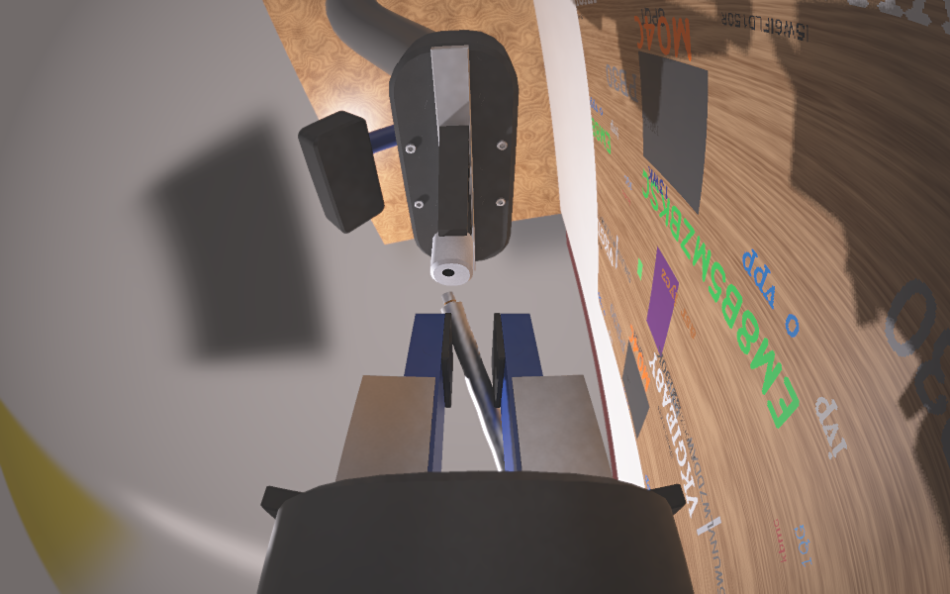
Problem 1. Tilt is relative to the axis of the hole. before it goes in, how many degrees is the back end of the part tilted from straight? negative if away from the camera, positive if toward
-17.7°
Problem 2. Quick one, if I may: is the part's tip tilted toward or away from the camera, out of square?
Toward
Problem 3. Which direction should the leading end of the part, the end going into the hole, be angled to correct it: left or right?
right
